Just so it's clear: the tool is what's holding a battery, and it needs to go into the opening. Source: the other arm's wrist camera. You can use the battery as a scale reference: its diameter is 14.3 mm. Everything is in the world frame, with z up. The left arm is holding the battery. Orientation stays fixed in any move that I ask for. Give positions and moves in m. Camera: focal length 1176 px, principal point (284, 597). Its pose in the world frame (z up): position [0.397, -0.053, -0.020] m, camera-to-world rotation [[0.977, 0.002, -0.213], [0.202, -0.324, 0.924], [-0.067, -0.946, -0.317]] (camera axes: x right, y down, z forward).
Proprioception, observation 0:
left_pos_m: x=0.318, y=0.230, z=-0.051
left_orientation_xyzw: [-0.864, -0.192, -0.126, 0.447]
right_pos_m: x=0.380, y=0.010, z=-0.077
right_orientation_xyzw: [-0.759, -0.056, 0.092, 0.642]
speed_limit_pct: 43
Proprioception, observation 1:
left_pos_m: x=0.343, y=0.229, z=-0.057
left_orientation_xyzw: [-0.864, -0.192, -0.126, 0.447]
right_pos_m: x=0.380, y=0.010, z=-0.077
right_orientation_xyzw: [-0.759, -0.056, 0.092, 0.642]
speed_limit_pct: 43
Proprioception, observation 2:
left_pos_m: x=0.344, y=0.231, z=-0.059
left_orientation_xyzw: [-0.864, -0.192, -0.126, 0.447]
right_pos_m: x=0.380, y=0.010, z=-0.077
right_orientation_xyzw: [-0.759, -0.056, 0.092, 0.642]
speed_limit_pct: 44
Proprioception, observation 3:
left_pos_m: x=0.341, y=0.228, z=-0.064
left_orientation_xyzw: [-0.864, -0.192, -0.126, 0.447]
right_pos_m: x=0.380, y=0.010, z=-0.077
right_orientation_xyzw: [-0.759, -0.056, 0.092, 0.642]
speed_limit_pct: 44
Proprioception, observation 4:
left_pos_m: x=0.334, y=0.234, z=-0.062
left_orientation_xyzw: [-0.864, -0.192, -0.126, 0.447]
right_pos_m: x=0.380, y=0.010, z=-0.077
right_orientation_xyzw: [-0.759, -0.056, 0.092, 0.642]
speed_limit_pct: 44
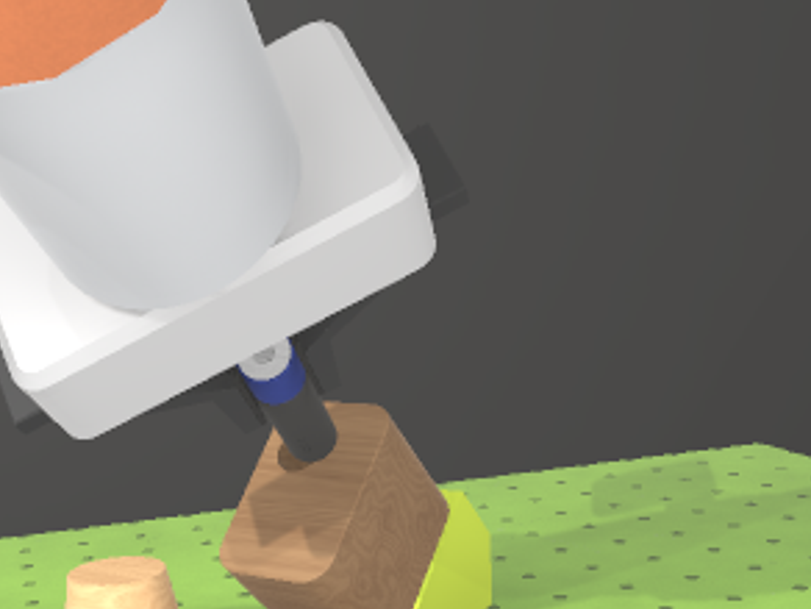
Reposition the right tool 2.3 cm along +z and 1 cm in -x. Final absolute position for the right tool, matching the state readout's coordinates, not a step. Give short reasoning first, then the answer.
Now at x=0.380, y=0.010, z=-0.077
Move by x=-0.010, y=0.000, z=0.023
x: 0.380 - 0.010 = 0.370
y: 0.010 + 0.000 = 0.010
z: -0.077 + 0.023 = -0.054
=> x=0.370, y=0.010, z=-0.054
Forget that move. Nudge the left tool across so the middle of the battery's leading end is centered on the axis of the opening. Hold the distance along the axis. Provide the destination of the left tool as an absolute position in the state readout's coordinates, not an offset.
x=0.326, y=0.238, z=-0.061
